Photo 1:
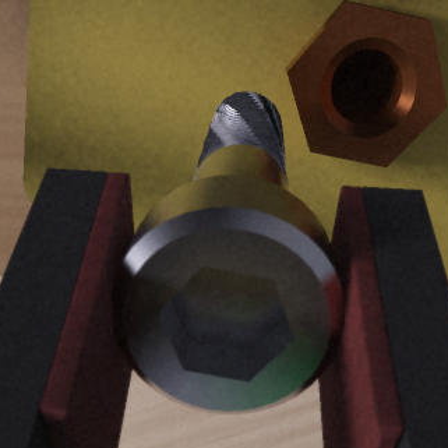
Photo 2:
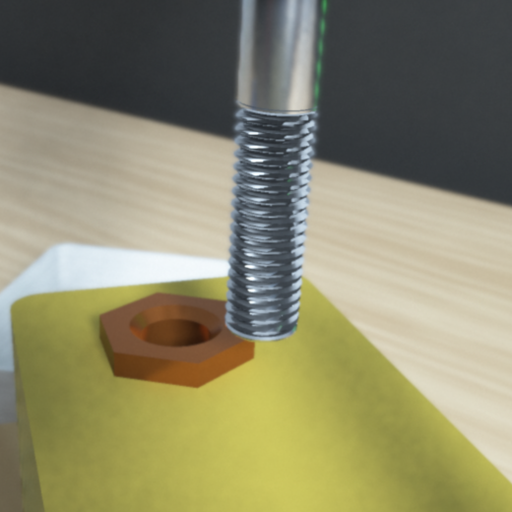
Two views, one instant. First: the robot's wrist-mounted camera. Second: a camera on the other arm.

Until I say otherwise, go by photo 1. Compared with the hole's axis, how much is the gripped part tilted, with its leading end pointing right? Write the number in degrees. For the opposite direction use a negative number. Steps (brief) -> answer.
Leading end at (246, 126)
50 mm back along its center line: (235, 233)
If it were straight, that would be at (246, 234)
The difference has a component of 10.2 px left
At about 9.64 px/mm, that's 10.2 / 9.64 = 1.1 mm
Its tail end leans asin(1.1 / 50) = 1° that way, so its leading end points right
=> 1

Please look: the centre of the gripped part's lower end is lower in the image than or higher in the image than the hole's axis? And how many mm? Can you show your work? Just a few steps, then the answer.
Leading end at (246, 126), hole at (368, 89)
Gap along the axis ≈ 8.6 mm
Pushed straight in, it lands at (246, 115)
Its miss has a component of 26.3 px down in the image
Scale that way ≈ 5.85 px/mm
Offset = 26.3 / 5.85 = 4.5 mm
=> 4.5 mm lower
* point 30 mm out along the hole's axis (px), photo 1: (402, 127)
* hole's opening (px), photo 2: (176, 324)
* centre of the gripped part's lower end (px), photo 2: (261, 326)
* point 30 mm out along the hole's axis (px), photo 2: (179, 165)
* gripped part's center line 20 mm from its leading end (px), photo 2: (269, 208)
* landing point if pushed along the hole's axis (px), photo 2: (258, 373)

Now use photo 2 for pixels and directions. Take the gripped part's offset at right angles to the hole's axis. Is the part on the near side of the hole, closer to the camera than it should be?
Yes

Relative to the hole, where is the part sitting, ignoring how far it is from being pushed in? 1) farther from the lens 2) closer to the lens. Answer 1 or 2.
2
